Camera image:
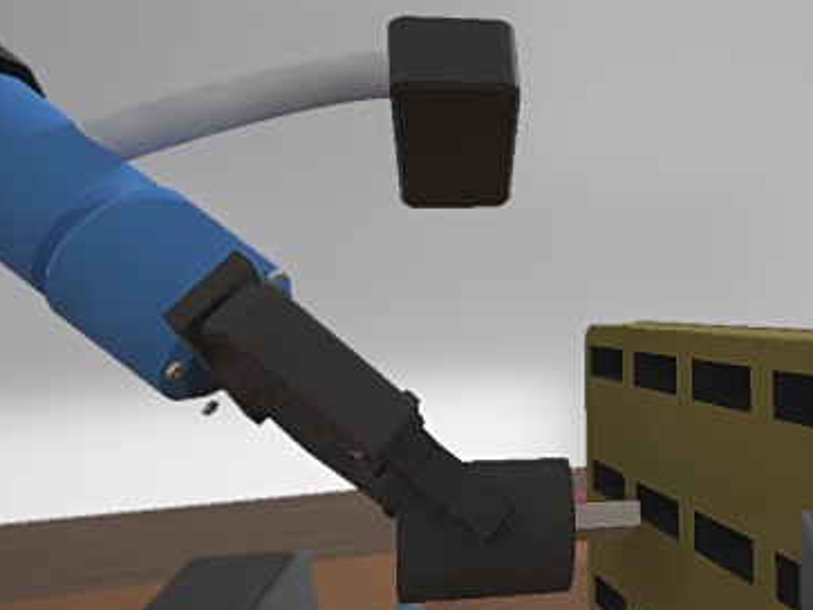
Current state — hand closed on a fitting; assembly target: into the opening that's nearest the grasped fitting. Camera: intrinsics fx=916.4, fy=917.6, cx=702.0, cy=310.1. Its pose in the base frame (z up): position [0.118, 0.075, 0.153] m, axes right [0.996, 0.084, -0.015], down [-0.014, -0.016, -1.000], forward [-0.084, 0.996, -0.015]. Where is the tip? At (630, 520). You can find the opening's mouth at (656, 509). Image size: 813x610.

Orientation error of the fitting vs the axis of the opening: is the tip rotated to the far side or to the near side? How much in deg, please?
Near side, 8°
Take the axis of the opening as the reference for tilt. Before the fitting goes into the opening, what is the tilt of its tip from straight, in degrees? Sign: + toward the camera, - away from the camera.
+8°
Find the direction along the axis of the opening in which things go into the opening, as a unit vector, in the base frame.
[0.87, 0.49, 0.00]
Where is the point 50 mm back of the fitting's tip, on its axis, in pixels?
(446, 530)
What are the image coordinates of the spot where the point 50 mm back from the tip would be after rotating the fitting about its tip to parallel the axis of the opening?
(448, 542)
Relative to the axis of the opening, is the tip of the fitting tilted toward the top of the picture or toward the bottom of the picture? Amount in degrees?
Down, 4°
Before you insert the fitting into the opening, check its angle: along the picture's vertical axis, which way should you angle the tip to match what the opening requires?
Up
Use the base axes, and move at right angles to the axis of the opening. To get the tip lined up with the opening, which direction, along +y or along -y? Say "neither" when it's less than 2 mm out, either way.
neither
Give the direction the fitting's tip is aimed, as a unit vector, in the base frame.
[0.94, 0.35, -0.03]
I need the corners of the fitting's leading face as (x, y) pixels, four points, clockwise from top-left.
(621, 517), (639, 501), (640, 524), (622, 538)
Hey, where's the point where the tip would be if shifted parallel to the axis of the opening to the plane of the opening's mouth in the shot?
(656, 517)
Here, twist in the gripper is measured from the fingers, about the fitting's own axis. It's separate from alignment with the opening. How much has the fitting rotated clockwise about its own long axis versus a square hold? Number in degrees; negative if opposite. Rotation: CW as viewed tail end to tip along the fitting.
1
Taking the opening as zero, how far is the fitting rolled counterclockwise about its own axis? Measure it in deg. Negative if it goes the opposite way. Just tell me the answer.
21
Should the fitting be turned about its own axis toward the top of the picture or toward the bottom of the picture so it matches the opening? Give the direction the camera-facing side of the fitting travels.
Down
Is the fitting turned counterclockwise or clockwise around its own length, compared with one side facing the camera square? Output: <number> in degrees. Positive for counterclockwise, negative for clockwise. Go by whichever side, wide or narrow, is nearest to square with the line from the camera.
8
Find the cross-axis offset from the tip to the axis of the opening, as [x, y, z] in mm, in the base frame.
[0.0, 0.0, 2.4]
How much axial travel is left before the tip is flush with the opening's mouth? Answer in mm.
8 mm
